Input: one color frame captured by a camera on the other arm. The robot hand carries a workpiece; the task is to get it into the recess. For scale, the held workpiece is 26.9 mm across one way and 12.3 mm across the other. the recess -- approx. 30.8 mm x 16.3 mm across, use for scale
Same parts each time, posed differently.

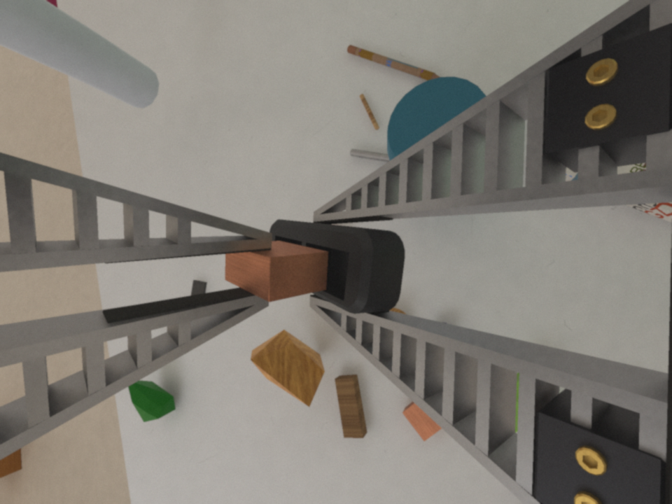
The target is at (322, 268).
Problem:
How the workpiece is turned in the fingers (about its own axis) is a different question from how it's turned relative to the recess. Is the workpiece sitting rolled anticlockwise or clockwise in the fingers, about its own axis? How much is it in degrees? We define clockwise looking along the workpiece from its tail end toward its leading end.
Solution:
Anticlockwise, 2°
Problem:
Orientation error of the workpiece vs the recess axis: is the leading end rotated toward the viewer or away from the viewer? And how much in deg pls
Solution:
Away, 11°
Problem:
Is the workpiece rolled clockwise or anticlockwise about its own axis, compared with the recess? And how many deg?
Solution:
Clockwise, 1°
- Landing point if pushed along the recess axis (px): (325, 263)
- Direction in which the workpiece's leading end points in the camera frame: [0.72, -0.06, 0.69]

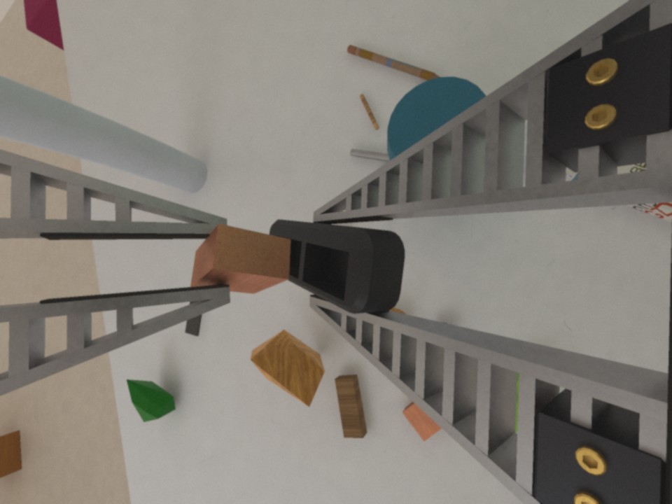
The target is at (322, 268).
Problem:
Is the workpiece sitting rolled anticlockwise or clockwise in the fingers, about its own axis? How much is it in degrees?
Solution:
Anticlockwise, 11°
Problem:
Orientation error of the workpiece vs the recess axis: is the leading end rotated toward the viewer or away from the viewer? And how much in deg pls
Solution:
Away, 2°
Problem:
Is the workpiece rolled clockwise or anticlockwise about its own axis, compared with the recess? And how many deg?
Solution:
Anticlockwise, 23°
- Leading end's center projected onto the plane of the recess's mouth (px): (325, 269)
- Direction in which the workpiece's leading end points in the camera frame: [0.82, 0.19, 0.54]

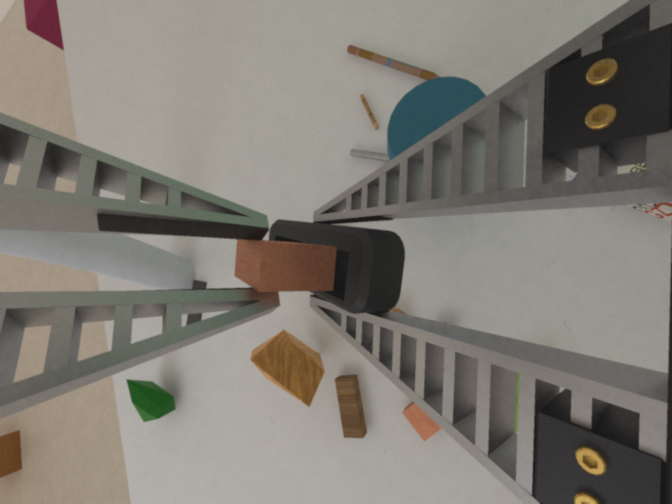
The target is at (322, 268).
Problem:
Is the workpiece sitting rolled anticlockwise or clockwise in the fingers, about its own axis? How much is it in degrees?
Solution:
Clockwise, 30°
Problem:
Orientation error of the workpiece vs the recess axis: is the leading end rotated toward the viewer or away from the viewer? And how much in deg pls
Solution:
Toward, 2°
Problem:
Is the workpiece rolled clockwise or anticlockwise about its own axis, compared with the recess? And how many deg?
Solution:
Anticlockwise, 3°
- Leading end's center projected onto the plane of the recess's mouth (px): (341, 264)
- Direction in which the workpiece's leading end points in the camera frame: [0.87, 0.06, 0.50]

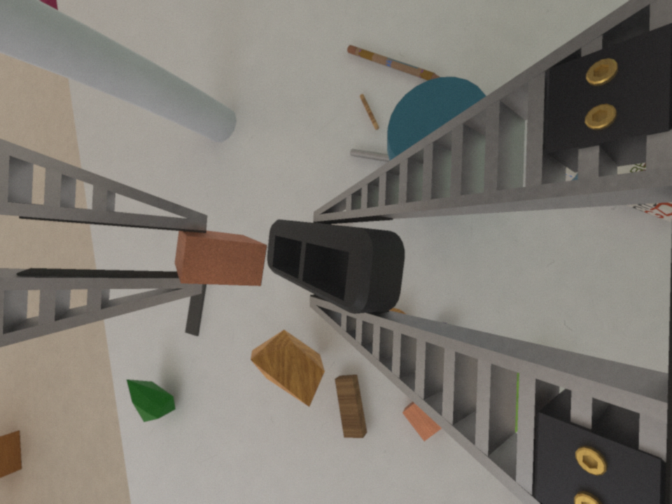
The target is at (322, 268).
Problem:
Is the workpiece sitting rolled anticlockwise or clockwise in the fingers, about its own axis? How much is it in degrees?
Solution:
Clockwise, 2°
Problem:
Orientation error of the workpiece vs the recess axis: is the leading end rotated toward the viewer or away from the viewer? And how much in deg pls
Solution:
Toward, 1°
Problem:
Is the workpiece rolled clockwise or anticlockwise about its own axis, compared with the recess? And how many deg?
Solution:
Clockwise, 1°
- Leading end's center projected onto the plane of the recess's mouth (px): (320, 259)
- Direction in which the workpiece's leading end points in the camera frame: [0.85, 0.11, 0.52]

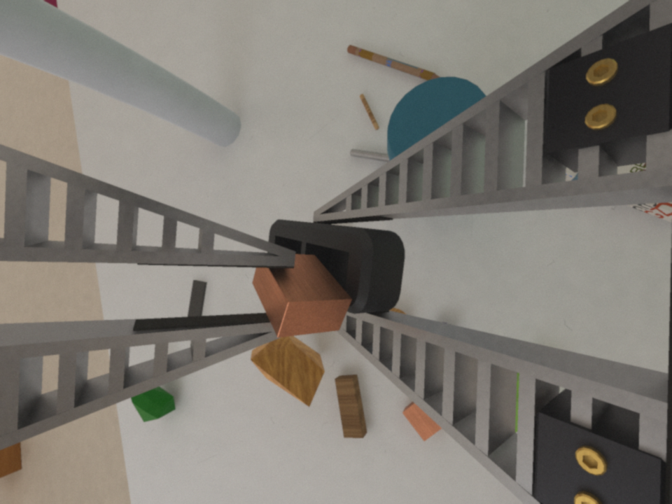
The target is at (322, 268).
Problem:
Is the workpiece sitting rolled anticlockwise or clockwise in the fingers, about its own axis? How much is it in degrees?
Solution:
Clockwise, 22°
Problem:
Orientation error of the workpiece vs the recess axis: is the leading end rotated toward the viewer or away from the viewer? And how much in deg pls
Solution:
Away, 1°
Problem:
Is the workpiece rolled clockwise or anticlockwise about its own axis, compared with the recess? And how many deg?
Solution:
Clockwise, 22°
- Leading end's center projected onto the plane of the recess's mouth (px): (332, 289)
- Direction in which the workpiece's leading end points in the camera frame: [0.83, 0.06, 0.55]

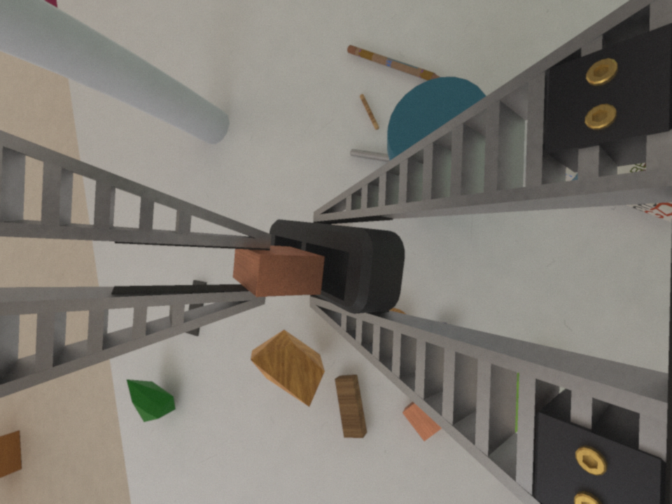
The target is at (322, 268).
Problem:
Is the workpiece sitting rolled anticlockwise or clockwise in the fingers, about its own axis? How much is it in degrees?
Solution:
0°
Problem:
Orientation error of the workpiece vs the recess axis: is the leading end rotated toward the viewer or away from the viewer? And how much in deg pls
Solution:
0°
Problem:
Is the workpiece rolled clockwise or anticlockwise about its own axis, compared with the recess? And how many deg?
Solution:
0°
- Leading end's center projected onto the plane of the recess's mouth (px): (322, 268)
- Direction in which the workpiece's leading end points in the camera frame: [0.85, 0.05, 0.53]

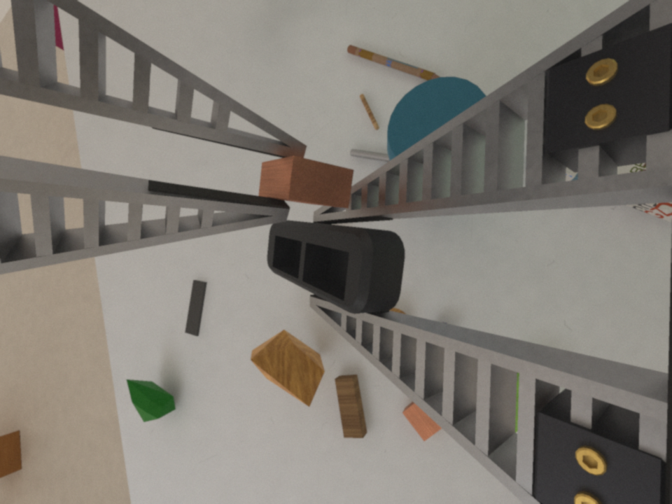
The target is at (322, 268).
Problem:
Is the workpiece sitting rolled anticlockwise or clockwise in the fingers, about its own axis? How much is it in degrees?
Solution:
Anticlockwise, 20°
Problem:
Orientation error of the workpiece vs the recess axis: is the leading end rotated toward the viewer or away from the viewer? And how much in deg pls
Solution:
0°
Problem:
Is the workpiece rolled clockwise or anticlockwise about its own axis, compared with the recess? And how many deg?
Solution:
Clockwise, 3°
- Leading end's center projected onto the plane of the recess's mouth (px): (333, 189)
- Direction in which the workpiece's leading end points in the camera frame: [0.85, 0.05, 0.53]

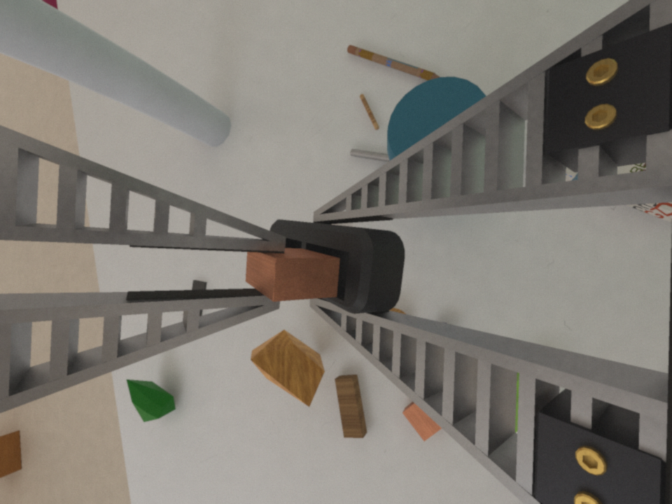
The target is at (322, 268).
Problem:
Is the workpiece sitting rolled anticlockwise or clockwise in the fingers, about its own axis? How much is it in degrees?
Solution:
0°
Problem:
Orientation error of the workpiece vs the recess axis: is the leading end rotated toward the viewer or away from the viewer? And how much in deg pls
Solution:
0°
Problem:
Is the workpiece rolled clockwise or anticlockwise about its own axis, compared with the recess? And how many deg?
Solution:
Anticlockwise, 1°
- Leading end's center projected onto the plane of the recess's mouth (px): (328, 270)
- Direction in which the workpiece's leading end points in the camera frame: [0.85, 0.03, 0.53]
